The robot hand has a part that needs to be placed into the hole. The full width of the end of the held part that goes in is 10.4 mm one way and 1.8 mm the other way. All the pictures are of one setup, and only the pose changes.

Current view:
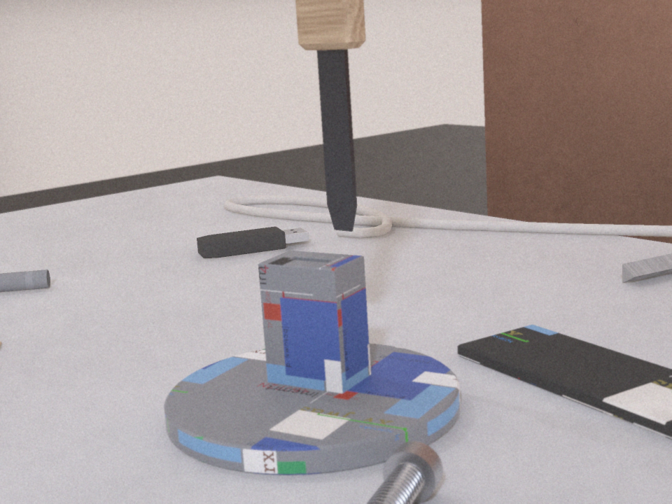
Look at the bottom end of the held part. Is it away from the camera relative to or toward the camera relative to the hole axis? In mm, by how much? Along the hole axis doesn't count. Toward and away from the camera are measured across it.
Away, 29.8 mm

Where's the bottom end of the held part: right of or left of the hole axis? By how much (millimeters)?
Right, 10.0 mm

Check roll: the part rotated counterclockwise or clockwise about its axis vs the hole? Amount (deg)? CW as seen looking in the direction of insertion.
Clockwise, 9 degrees

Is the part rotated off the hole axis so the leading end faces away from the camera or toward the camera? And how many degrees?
0 degrees
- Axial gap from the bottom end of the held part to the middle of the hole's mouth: 1.2 mm

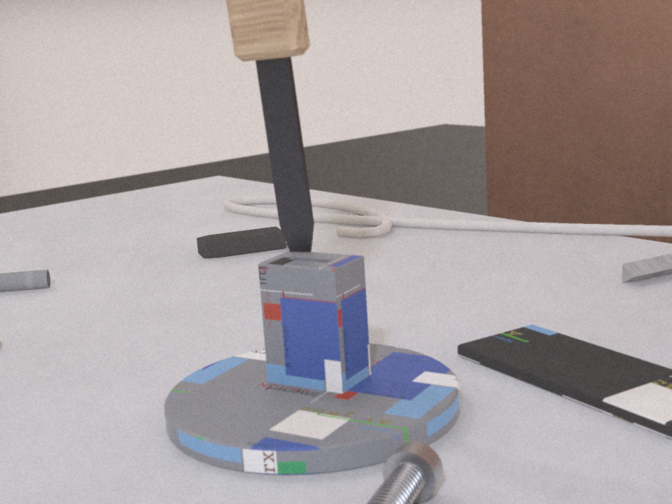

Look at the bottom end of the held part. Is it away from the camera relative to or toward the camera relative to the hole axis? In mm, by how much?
Away, 6.4 mm

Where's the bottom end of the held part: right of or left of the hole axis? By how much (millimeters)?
Left, 2.7 mm

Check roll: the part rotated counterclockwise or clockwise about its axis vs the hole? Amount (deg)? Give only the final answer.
Counterclockwise, 2 degrees

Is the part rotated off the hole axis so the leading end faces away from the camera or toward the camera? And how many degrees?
Away, 1 degree
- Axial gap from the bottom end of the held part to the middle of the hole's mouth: 0.9 mm

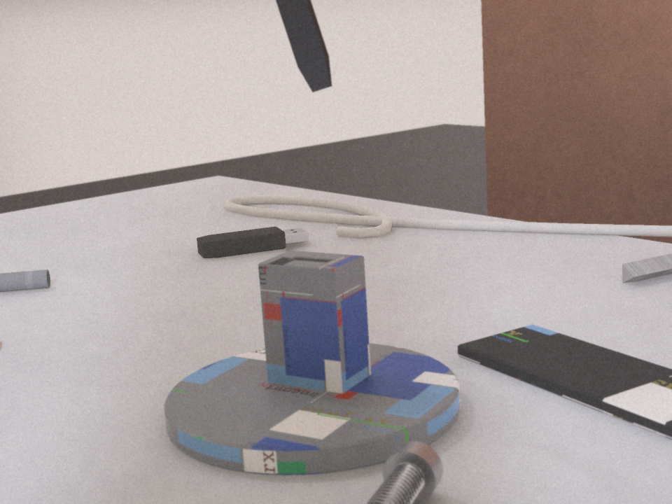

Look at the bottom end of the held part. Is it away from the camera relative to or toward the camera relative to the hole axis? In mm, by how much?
Away, 12.1 mm

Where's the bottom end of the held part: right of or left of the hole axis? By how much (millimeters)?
Right, 6.4 mm

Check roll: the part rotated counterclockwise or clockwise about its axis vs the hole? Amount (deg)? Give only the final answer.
Clockwise, 6 degrees

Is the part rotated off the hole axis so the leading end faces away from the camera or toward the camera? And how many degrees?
Toward, 4 degrees
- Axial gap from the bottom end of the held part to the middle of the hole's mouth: 45.6 mm

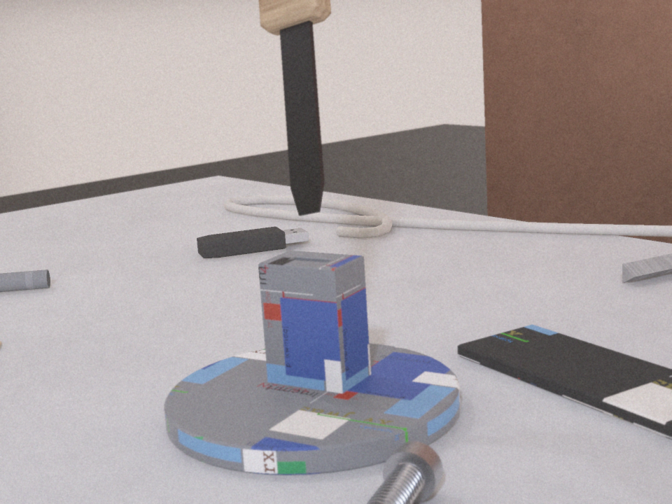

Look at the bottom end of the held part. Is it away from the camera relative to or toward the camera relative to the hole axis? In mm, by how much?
Away, 1.6 mm

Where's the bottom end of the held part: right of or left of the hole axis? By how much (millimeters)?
Right, 0.4 mm

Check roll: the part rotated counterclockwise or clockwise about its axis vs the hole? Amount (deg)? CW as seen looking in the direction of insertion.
Clockwise, 2 degrees

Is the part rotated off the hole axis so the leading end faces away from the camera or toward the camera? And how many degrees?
Toward, 22 degrees
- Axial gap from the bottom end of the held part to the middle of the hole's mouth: 12.5 mm

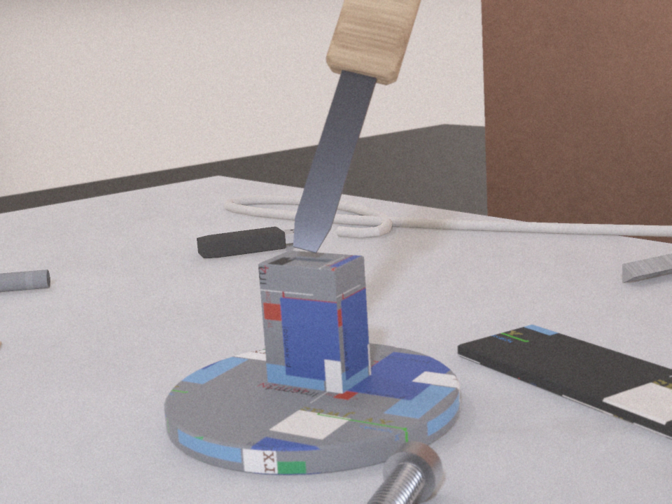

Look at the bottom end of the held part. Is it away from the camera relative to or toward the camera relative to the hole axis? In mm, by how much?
Toward, 1.6 mm

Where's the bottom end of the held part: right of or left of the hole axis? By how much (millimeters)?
Left, 1.6 mm

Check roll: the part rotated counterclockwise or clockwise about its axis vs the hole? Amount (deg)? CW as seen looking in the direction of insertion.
Counterclockwise, 23 degrees

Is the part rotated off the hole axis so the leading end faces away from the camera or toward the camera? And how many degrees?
Toward, 28 degrees
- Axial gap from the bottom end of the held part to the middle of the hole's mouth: 3.2 mm

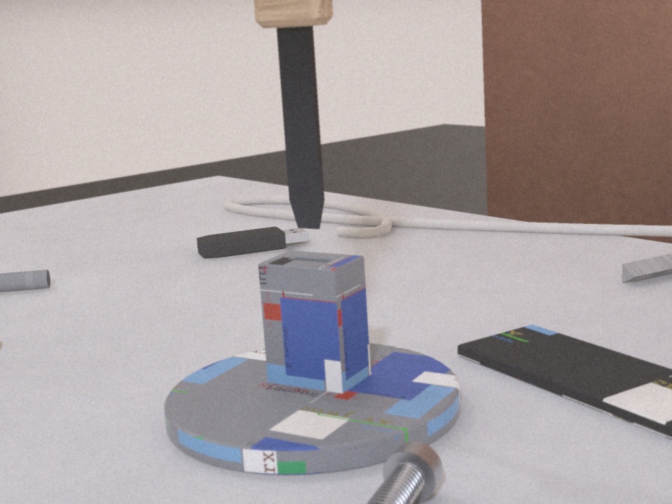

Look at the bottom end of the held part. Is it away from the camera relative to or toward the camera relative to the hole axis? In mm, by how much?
0.0 mm

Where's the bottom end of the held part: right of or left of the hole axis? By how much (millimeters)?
0.0 mm

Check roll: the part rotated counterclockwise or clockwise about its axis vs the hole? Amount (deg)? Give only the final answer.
0 degrees

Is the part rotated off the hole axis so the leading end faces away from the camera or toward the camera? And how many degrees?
0 degrees
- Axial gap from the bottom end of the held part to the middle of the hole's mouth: 8.8 mm

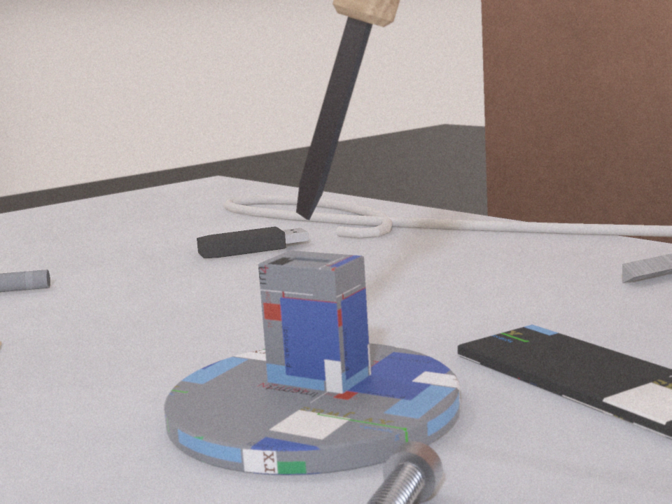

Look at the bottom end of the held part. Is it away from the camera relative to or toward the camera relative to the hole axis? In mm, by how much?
Toward, 1.8 mm

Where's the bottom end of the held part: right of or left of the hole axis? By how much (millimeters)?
Left, 1.5 mm

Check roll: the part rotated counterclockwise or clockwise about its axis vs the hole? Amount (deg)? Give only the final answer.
Clockwise, 30 degrees
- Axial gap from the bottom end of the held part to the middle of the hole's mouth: 12.7 mm

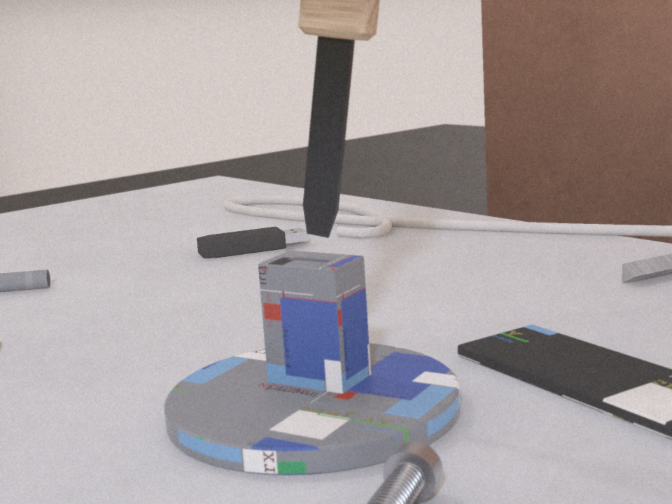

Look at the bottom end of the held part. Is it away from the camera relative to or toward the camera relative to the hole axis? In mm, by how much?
Away, 3.4 mm

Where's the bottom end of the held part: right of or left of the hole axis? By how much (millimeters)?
Right, 2.4 mm

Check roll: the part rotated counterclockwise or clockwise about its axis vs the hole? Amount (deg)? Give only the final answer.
Counterclockwise, 3 degrees
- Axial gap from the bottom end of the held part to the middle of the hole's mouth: 5.8 mm
